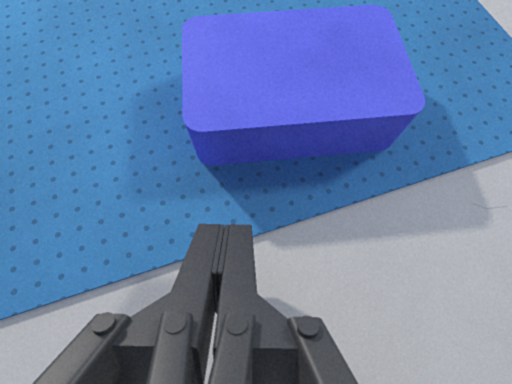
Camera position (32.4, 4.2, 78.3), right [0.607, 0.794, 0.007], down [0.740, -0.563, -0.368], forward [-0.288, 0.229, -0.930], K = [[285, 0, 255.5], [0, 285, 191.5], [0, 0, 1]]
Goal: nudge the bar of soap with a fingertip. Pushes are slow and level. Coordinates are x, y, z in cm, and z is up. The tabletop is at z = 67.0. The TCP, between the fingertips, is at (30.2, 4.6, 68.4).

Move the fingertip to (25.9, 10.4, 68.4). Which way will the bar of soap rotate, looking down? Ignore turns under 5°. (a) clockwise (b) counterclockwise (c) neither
a

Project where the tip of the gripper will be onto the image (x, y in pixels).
(277, 84)

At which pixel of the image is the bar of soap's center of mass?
(292, 85)

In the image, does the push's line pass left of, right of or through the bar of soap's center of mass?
Left of it

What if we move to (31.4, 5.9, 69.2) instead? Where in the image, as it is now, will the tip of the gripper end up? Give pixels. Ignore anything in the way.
(278, 242)
